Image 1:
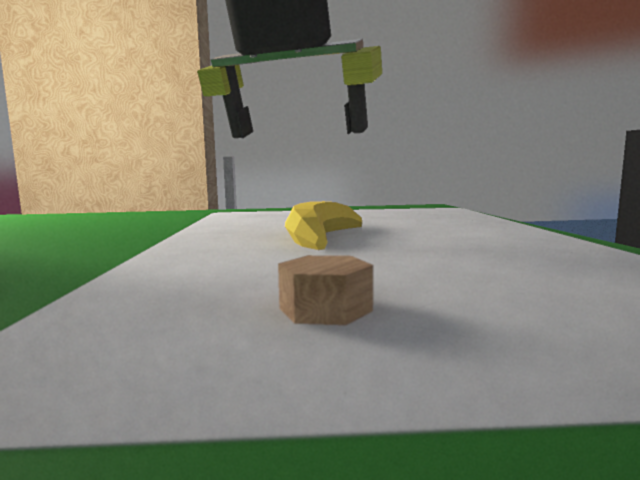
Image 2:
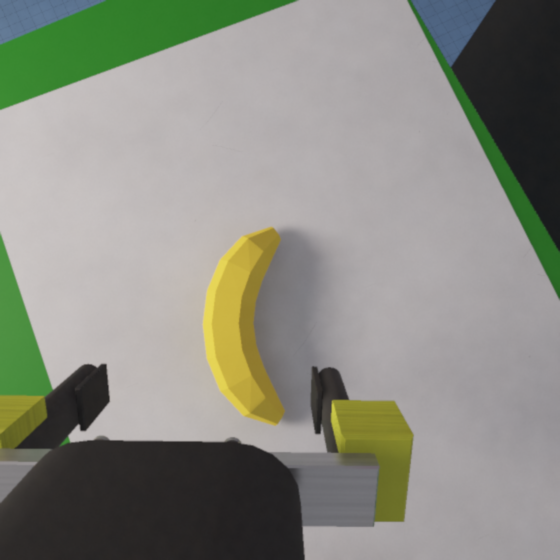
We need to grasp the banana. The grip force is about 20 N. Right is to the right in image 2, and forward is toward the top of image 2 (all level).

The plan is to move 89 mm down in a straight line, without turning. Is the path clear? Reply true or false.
false
